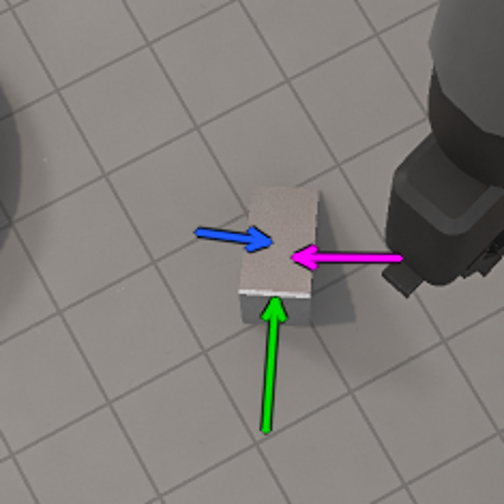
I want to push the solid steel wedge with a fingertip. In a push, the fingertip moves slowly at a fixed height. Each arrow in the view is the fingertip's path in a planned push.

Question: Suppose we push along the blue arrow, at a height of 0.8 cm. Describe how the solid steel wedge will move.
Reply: It slides, and turns clockwise by about 35° (seen from above).
